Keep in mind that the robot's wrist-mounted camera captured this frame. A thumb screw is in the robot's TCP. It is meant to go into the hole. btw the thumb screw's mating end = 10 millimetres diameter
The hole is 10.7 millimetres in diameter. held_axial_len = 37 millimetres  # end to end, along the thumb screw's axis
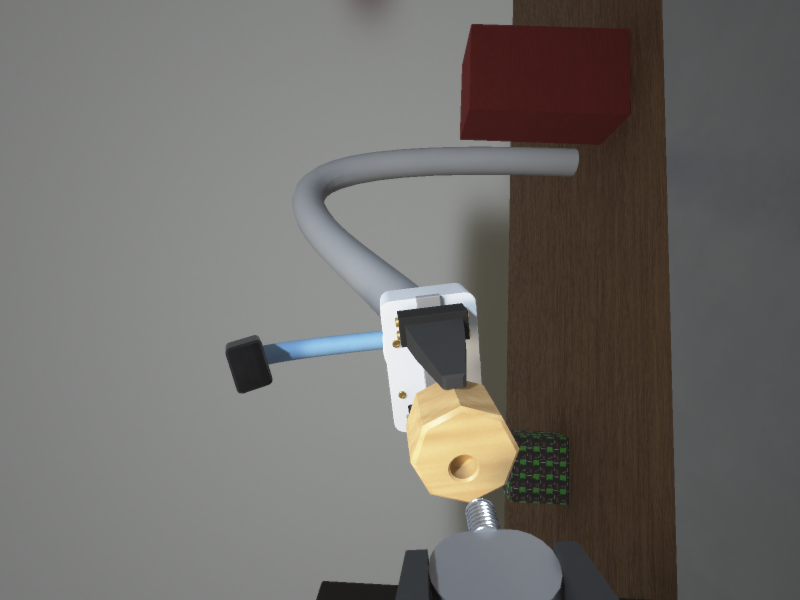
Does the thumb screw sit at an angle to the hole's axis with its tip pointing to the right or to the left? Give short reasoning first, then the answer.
Tip at x=480, y=509
30 mm back along its center line: x=497, y=593
If it were straight, that would be at x=508, y=592
The difference has a component of 10.2 px to the left
At about 3.83 px/mm, that's 10.2 / 3.83 = 2.7 mm
Its rear end leans asin(2.7 / 30) = 5° that way, so its tip points to the right
So: right
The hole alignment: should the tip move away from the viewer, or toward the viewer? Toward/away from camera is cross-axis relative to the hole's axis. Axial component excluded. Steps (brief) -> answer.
Tip at x=480, y=509, hole at x=463, y=468
Gap along the axis ≈ 25.9 mm
Pushed straight in, it lands at x=463, y=462
Its miss has a component of 6.0 px toward the viewer
Scale that way ≈ 2.22 px/mm
Offset = 6.0 / 2.22 = 2.7 mm
So: away
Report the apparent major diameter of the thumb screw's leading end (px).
29 px
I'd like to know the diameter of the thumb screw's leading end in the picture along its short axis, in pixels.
24 px
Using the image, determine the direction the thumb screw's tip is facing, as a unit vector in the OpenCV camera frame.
[0.05, -0.24, 0.97]
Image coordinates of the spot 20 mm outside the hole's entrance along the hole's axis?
x=475, y=504
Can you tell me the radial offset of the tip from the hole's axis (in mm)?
2.8 mm
